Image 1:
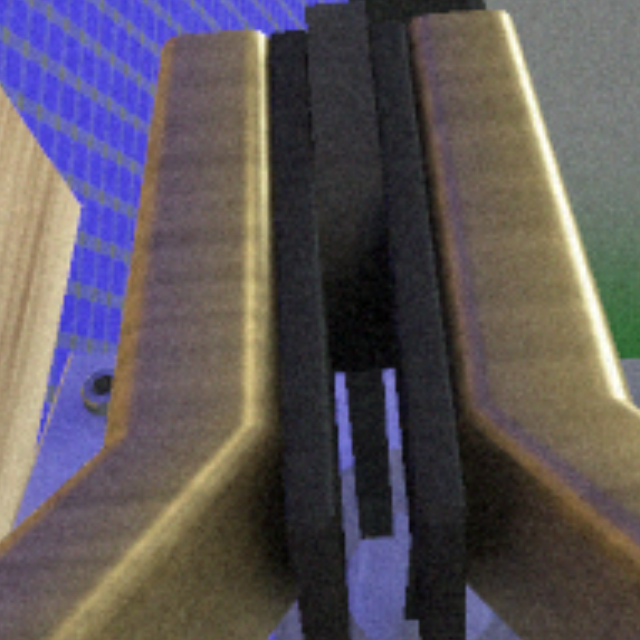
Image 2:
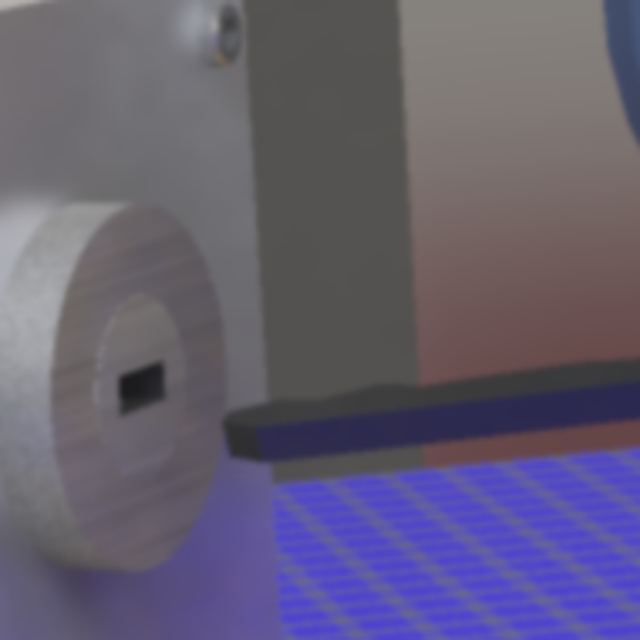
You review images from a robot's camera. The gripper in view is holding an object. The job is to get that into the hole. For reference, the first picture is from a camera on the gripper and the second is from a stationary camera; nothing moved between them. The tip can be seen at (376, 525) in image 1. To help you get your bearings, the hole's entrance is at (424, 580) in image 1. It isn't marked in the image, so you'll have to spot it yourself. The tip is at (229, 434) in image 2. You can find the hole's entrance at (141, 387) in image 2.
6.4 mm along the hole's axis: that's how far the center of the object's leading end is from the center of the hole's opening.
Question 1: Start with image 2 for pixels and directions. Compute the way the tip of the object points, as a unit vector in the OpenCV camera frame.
[-0.89, 0.09, 0.44]

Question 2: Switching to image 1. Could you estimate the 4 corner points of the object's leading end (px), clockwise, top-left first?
(358, 514), (391, 512), (394, 537), (360, 539)

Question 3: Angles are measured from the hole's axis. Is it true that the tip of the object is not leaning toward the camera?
Yes

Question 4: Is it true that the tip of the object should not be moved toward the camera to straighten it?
No

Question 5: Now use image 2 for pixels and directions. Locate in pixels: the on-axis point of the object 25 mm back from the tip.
(600, 389)

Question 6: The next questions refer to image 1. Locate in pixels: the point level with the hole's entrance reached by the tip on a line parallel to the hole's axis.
(386, 578)

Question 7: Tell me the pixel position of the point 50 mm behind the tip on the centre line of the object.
(342, 100)

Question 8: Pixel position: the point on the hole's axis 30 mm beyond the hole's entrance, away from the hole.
(377, 305)

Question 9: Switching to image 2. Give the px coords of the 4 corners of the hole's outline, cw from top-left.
(116, 376), (163, 358), (166, 399), (119, 417)

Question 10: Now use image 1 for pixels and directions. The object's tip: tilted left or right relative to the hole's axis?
left

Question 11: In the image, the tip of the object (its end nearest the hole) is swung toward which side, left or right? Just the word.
left

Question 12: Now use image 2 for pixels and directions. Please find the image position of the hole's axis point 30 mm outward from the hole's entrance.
(560, 393)

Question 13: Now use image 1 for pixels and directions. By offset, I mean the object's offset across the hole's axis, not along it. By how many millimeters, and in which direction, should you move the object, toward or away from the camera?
0.8 mm toward the camera

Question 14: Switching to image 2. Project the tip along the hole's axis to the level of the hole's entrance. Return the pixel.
(144, 432)

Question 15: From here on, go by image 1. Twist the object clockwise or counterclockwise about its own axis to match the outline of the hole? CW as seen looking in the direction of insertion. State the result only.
clockwise

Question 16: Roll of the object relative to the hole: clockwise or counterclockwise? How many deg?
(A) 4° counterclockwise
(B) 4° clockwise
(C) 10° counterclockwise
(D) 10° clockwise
C

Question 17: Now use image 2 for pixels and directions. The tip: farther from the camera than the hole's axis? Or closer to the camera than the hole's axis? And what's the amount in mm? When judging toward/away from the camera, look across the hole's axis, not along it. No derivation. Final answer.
farther, 0.6 mm
